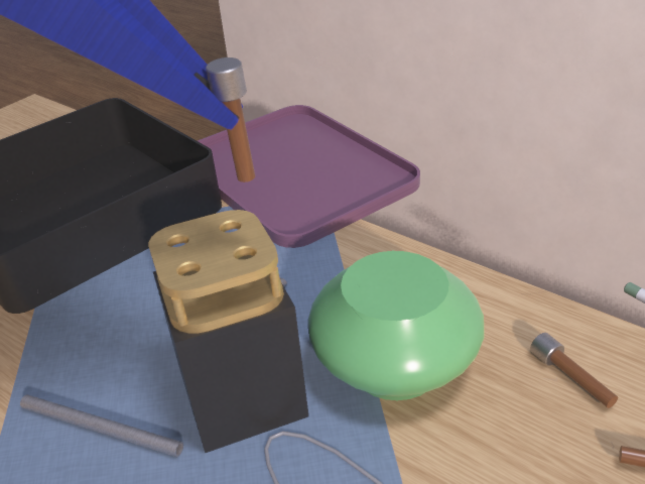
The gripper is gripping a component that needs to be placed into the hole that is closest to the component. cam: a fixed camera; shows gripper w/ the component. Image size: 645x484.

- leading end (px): (246, 177)
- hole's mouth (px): (244, 252)
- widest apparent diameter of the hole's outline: 22 px
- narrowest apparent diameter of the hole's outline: 12 px
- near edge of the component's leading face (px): (247, 181)
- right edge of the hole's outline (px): (255, 250)
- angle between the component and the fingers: 44°
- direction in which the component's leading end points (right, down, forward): [0.11, 0.79, 0.61]
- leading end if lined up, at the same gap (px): (230, 178)
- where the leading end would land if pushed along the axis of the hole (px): (259, 251)
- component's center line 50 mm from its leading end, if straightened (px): (229, 78)

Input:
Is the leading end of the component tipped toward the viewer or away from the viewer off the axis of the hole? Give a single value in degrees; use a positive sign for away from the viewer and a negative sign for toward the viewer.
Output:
5

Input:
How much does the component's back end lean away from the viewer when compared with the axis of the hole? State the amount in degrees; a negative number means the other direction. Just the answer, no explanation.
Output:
-5

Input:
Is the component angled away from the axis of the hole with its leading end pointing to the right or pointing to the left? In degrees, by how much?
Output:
right, 1°

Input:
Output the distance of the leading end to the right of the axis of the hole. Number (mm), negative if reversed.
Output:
7

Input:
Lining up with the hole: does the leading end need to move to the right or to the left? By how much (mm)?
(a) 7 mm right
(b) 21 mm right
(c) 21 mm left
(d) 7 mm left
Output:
d
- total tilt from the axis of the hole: 5°
